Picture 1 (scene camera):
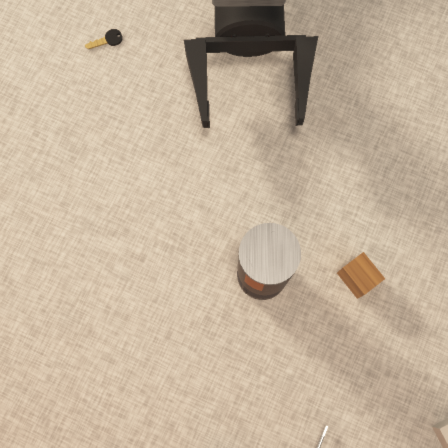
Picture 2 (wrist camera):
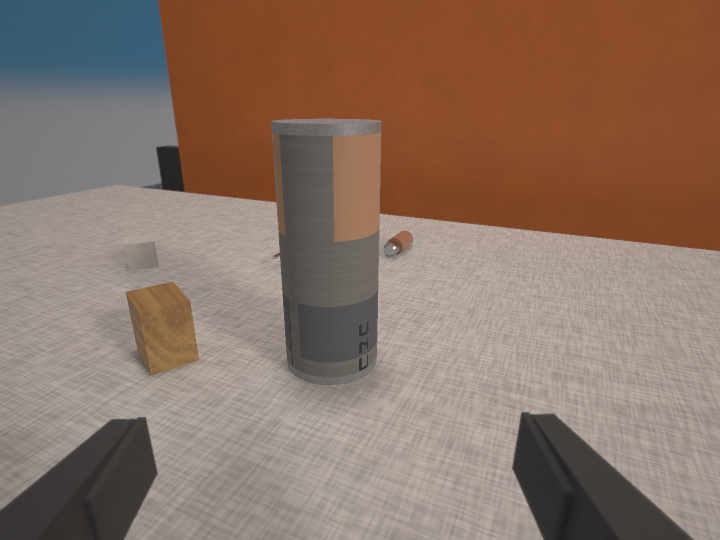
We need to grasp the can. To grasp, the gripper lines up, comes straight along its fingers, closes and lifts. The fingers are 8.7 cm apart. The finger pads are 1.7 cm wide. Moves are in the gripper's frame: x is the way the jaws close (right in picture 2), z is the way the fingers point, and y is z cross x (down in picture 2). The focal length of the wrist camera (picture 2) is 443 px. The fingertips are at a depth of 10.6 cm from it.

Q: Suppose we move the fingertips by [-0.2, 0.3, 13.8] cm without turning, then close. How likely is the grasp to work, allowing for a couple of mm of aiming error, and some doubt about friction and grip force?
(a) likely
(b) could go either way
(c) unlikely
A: a

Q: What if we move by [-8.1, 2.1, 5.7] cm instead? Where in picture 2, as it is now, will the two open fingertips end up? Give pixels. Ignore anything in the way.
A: [3, 381] and [240, 379]

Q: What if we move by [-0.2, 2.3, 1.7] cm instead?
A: [184, 464] and [480, 459]

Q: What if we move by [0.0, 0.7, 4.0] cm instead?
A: [206, 372] and [471, 370]

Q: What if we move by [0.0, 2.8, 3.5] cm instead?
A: [210, 434] and [468, 431]

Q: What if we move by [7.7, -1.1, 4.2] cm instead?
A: [443, 318] and [709, 316]

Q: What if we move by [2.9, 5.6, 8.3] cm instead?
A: [311, 408] and [499, 406]
